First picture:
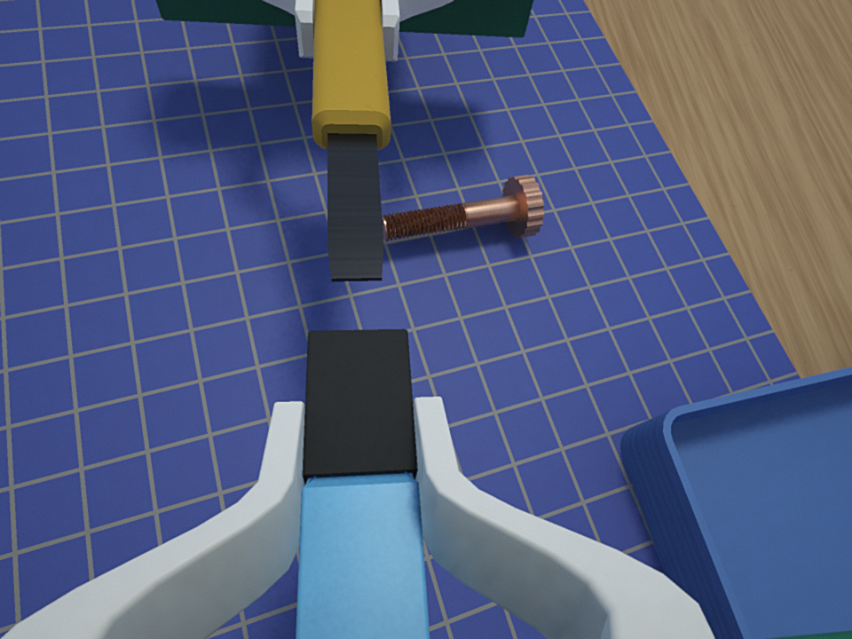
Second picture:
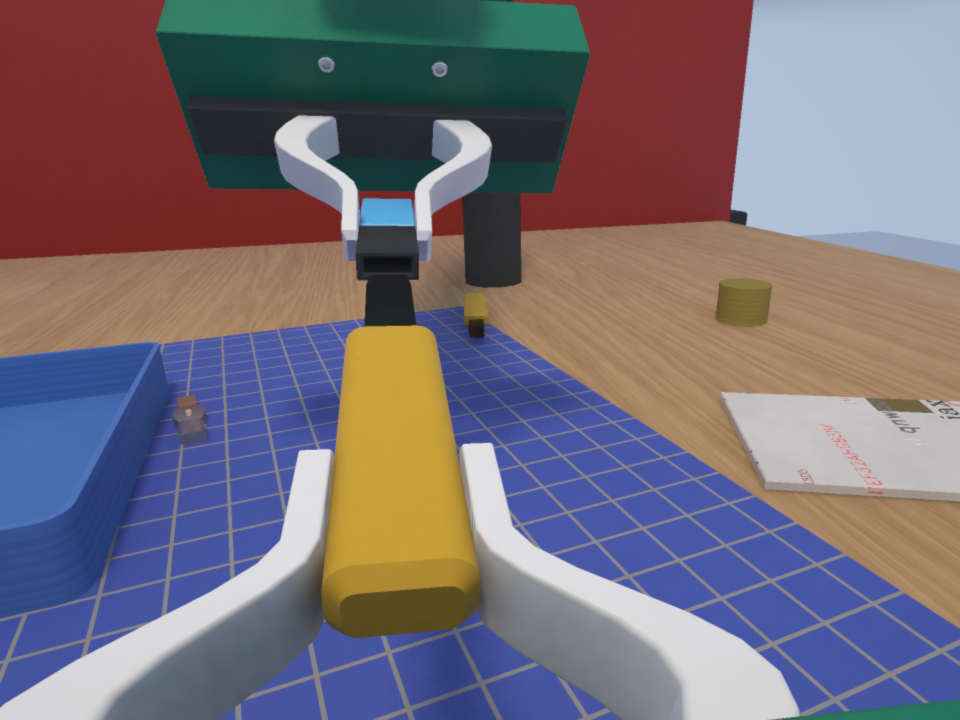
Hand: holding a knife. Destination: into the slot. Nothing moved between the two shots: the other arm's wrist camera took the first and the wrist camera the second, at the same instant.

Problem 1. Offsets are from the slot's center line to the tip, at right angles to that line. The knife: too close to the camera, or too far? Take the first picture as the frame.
Too close

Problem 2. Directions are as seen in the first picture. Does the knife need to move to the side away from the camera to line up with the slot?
Yes
